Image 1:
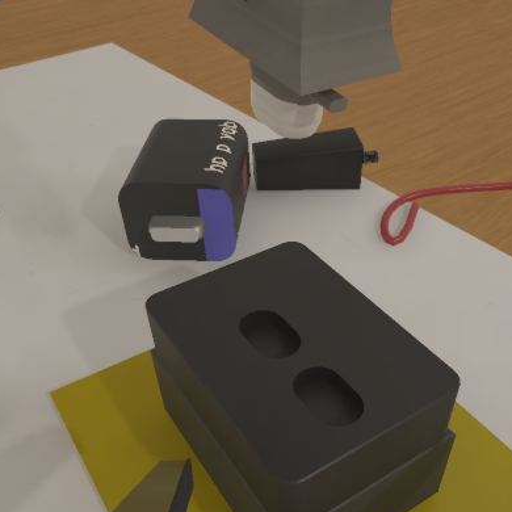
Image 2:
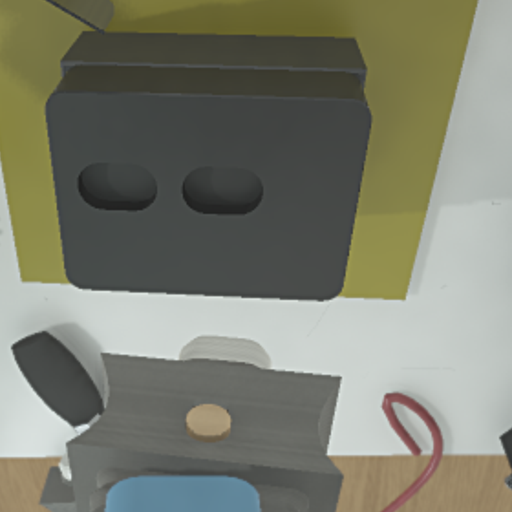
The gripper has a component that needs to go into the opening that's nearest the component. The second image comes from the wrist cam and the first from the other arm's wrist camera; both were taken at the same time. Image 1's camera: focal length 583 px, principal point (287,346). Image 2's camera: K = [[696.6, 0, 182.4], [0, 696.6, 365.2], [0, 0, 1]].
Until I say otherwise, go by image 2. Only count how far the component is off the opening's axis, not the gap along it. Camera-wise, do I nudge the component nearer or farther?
nearer
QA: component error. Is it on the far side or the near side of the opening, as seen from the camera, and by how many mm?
Far side, 9.6 mm
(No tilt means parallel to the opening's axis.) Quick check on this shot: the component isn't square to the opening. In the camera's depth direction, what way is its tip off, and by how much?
Toward the camera, 2°
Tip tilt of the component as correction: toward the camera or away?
As correction, the tip should be tilted 2° away from the camera.
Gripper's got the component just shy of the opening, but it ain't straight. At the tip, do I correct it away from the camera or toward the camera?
Away
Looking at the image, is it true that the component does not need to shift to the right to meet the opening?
Yes
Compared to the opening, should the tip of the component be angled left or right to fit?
Left.
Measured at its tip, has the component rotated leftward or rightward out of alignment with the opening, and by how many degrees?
Rightward, 4°
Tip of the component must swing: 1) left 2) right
1
